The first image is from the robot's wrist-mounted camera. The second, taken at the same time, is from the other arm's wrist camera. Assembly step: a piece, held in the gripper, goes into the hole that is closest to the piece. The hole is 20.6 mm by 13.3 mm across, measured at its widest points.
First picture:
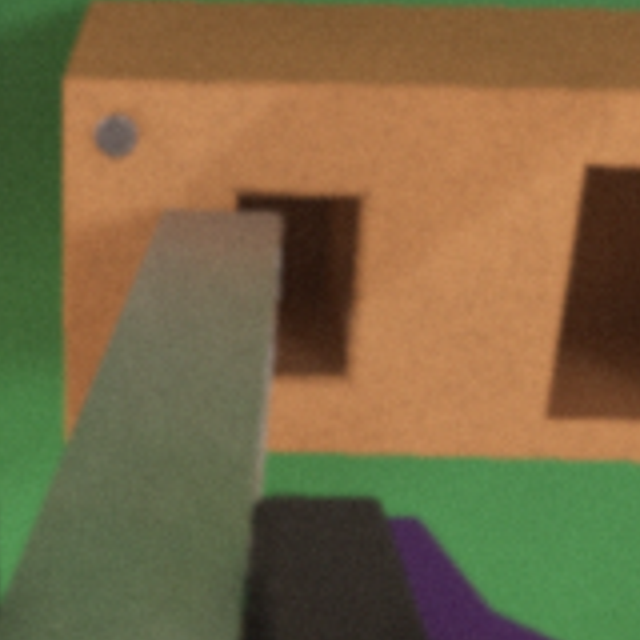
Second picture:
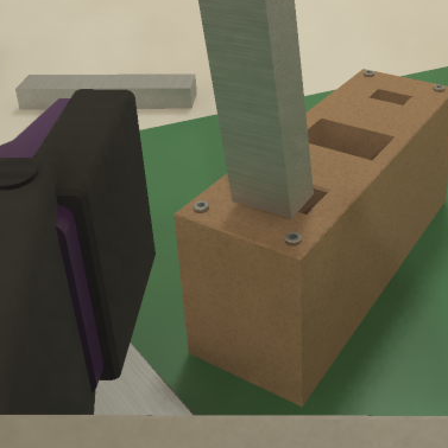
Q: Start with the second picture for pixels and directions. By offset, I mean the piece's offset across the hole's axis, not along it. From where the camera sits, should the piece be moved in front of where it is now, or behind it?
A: behind

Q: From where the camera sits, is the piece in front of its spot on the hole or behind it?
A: in front

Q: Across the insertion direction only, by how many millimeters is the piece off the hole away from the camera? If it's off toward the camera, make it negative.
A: -7.2 mm

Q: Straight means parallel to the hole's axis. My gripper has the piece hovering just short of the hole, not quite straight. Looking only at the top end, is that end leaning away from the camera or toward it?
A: Toward the camera.

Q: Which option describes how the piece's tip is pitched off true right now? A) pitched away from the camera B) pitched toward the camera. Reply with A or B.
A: A

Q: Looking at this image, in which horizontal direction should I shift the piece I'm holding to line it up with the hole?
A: To the right.

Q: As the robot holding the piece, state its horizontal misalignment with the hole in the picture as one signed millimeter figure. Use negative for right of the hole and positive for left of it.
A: +3.9 mm

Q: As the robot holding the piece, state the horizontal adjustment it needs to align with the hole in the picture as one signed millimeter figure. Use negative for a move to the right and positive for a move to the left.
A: -3.9 mm

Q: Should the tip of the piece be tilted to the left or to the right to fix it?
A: The tip should be tilted to the left.

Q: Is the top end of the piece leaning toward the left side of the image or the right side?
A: Left side
